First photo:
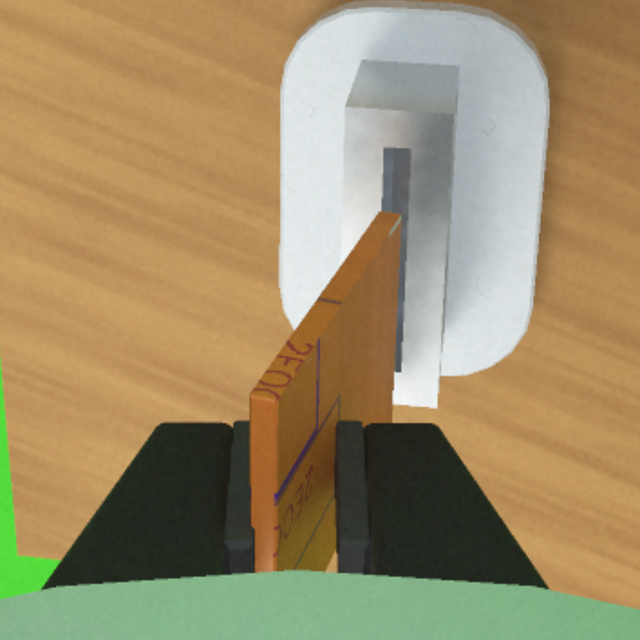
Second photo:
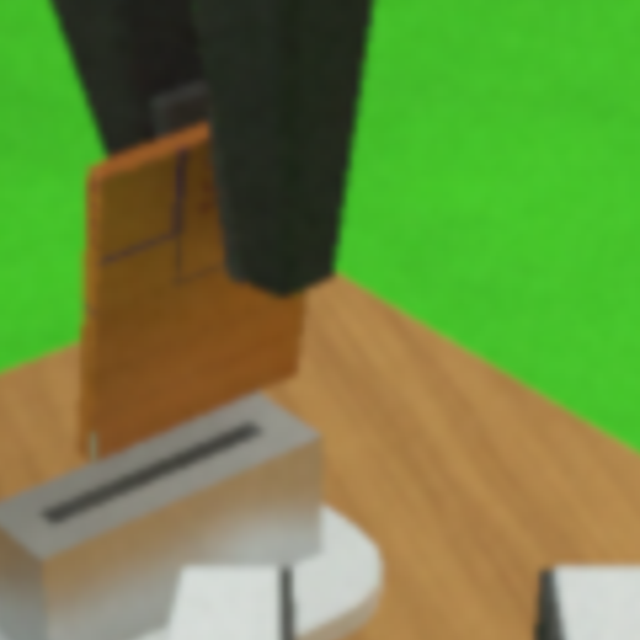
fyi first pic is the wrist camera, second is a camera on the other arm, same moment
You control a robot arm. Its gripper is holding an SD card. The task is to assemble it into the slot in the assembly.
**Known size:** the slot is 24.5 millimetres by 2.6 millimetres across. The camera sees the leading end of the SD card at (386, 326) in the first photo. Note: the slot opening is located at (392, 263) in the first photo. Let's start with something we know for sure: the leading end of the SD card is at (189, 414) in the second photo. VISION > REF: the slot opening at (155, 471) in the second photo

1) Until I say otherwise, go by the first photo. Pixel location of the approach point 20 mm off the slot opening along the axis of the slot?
(371, 377)
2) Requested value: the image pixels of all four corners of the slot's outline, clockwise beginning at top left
(383, 146), (411, 148), (401, 372), (375, 370)
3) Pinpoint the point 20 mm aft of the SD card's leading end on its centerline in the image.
(317, 445)
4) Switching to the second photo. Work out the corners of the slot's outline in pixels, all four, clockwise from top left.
(37, 513), (250, 421), (267, 432), (53, 525)
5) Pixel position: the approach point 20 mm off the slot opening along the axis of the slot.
(143, 284)
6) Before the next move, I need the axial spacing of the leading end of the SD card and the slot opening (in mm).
4.7 mm
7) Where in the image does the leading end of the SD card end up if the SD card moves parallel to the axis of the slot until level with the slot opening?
(191, 456)
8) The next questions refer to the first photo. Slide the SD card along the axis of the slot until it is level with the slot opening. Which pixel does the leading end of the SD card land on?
(390, 301)
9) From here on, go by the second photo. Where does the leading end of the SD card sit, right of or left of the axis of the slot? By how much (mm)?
Right, 3.5 mm
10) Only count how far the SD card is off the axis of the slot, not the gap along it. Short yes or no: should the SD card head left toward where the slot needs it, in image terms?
Yes
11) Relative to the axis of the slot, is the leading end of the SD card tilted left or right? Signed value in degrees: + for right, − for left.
-6
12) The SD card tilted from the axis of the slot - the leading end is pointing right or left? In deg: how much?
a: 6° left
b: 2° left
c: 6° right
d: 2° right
a
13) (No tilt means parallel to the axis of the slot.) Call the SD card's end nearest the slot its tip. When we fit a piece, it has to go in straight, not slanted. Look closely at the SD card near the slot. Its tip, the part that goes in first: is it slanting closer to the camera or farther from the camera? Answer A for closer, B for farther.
B
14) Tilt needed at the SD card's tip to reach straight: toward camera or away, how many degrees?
Toward, 9°
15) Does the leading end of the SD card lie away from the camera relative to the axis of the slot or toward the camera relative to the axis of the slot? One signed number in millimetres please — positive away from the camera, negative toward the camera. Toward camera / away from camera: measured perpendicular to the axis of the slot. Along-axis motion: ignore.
2.3
